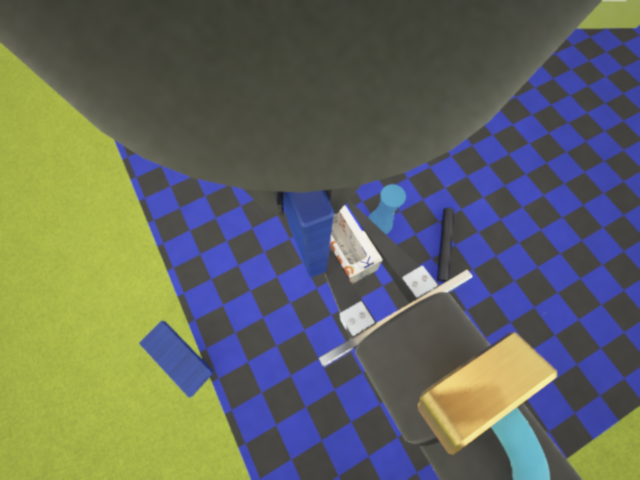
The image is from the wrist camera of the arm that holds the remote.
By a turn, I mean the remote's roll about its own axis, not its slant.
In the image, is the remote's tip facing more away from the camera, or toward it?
Away
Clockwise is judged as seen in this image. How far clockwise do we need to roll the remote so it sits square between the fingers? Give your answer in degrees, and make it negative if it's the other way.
19
